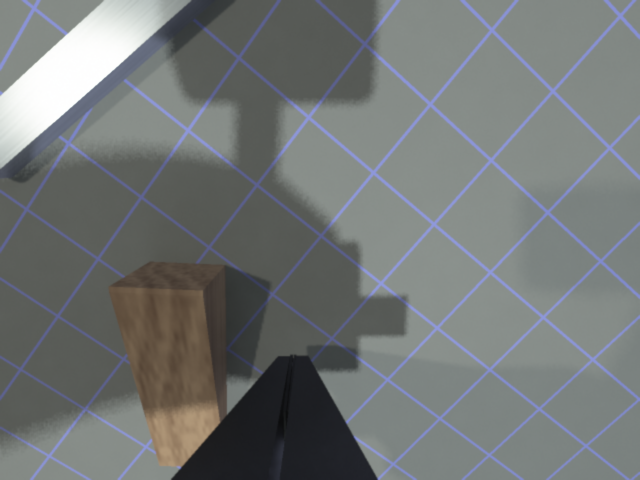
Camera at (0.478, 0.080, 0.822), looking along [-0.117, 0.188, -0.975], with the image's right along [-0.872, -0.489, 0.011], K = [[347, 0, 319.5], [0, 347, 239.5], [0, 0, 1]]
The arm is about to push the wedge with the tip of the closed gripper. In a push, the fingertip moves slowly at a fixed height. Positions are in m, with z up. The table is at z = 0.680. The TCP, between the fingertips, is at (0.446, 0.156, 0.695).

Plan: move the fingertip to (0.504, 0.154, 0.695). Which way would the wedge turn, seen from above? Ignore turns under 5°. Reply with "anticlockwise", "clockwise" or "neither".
anticlockwise

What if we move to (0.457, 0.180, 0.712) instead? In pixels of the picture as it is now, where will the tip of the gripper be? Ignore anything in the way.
(234, 430)

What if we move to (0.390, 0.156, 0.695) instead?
(410, 423)
